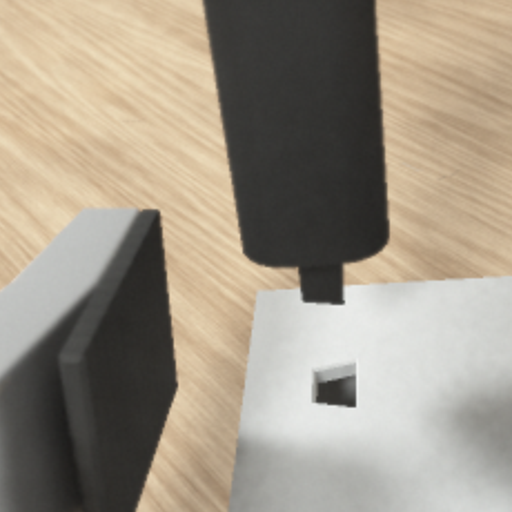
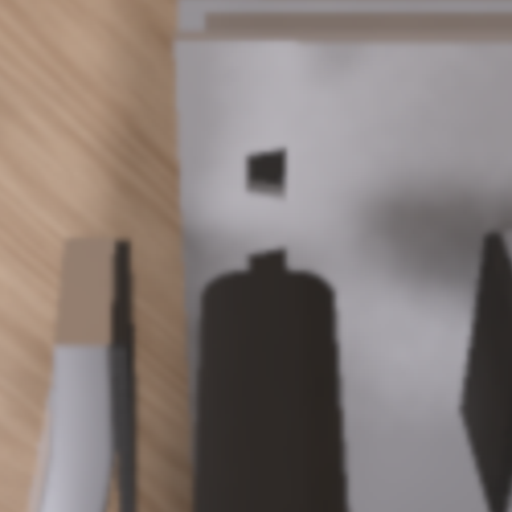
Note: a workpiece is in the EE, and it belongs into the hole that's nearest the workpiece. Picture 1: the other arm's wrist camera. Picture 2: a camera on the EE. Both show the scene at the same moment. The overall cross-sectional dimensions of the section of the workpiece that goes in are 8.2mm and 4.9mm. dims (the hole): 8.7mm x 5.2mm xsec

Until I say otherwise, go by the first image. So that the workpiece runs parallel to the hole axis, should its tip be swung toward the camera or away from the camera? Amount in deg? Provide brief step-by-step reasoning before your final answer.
Tip at (323, 286)
30 mm back along its center line: (297, 46)
If it were straight, that would be at (297, 46)
The difference has a component of 0.0 px toward the camera
At about 3.81 px/mm, that's 0.0 / 3.81 = 0.0 mm
Its tail end leans asin(0.0 / 30) = 0° that way
So: 0 degrees
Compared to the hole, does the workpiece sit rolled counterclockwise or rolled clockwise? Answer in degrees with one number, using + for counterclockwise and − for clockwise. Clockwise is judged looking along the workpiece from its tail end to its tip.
1
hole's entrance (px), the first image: (335, 383)
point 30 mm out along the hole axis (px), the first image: (313, 181)
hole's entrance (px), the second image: (266, 174)
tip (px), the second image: (267, 269)
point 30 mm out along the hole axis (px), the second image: (268, 340)
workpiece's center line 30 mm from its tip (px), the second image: (270, 461)
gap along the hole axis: 16.6 mm
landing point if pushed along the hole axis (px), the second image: (266, 183)
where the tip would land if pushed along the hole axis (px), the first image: (335, 392)
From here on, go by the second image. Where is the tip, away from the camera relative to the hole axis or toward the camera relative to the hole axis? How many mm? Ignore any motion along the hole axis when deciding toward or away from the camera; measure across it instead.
away, 1.6 mm
